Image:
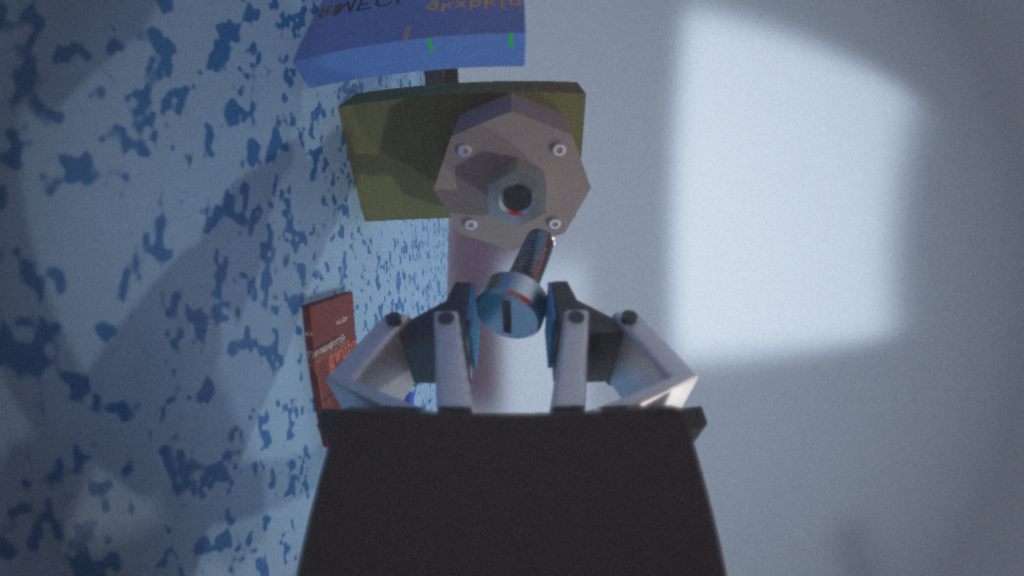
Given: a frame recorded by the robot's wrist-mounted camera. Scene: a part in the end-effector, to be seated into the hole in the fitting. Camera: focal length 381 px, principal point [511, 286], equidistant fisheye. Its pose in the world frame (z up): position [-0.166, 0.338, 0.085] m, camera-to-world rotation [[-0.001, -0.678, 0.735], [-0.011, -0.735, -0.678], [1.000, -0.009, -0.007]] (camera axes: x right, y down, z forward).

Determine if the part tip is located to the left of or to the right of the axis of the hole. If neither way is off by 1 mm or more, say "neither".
Right
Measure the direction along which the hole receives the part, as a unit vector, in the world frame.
[1.00, 0.00, 0.00]
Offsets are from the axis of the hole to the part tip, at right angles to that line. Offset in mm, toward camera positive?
-14.2 mm
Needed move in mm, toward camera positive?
14.2 mm
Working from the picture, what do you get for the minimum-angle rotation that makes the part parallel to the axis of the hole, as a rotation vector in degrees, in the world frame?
[0, 18, -1]
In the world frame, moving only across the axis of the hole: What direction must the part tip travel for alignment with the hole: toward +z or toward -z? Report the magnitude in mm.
9.4 mm -z
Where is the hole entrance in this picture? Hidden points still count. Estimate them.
[517, 199]
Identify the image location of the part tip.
[541, 239]
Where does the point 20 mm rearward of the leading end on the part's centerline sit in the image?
[527, 271]
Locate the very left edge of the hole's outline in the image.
[501, 201]
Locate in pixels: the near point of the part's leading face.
[540, 227]
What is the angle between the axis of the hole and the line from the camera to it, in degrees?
30
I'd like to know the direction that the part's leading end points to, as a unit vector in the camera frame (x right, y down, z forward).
[0.31, -0.66, 0.69]
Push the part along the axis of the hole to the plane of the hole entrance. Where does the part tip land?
[539, 228]
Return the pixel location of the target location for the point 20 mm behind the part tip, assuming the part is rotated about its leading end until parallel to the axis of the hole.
[544, 272]
